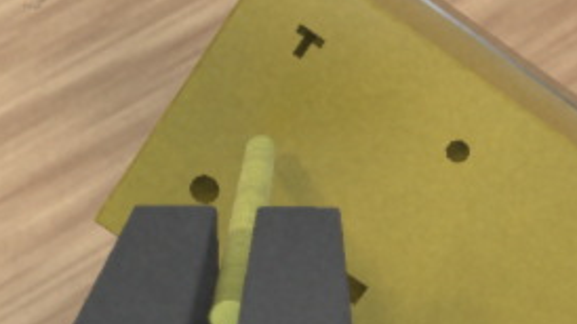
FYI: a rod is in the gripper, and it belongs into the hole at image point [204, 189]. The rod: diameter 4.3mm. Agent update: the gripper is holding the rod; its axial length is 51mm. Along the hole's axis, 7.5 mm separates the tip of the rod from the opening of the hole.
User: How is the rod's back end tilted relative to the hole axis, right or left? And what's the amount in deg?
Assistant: 5° right

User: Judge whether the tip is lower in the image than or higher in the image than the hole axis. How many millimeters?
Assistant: 9 mm higher

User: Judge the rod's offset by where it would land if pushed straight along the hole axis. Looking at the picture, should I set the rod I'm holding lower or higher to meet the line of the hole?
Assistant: lower

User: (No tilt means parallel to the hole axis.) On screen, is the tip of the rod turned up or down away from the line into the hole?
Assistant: up

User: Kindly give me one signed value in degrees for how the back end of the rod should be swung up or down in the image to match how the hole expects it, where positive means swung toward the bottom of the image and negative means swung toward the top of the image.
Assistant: -5°

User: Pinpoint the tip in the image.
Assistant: (261, 148)

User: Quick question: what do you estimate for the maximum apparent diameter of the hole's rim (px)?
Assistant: 30

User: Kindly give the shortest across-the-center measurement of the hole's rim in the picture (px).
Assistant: 28

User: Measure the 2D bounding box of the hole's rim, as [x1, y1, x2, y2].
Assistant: [189, 175, 219, 203]

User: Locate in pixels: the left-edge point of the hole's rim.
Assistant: (189, 188)

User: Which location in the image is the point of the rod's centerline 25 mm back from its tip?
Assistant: (248, 219)

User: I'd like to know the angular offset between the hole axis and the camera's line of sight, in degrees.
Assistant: 21

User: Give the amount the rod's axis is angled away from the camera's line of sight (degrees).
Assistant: 21

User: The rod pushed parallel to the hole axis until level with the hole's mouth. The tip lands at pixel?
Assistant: (269, 135)
